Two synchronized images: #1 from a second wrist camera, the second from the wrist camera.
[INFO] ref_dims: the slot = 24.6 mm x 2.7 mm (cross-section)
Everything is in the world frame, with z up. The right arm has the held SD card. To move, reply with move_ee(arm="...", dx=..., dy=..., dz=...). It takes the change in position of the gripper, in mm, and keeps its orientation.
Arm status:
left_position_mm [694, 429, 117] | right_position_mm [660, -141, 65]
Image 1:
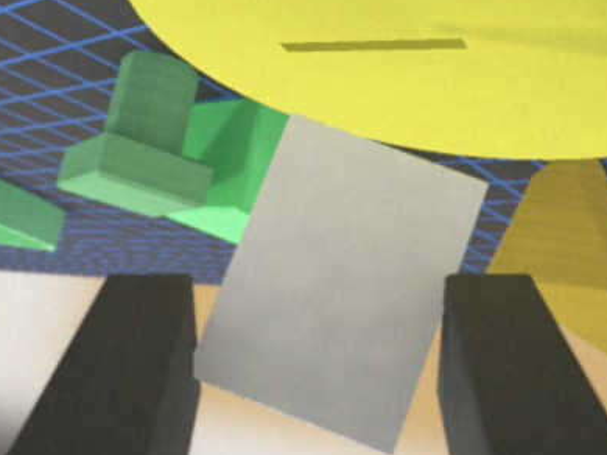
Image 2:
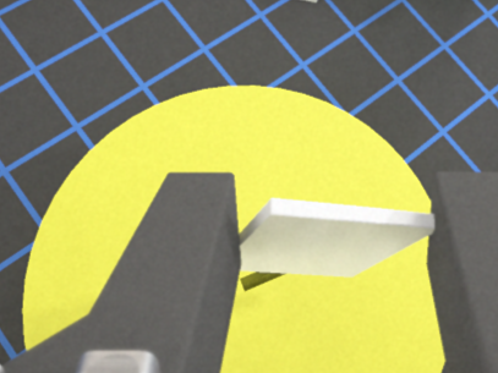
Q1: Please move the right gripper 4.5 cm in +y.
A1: move_ee(arm="right", dx=0, dy=45, dz=0)
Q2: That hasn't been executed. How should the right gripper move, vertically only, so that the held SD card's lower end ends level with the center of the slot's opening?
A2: move_ee(arm="right", dx=0, dy=0, dz=-14)
